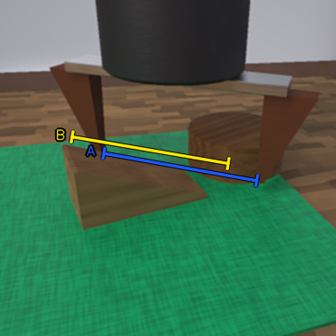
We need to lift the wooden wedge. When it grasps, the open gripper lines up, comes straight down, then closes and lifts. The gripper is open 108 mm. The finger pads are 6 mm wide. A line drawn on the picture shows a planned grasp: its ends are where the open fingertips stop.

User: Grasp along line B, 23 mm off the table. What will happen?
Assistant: The fingers miss it, and close on air.
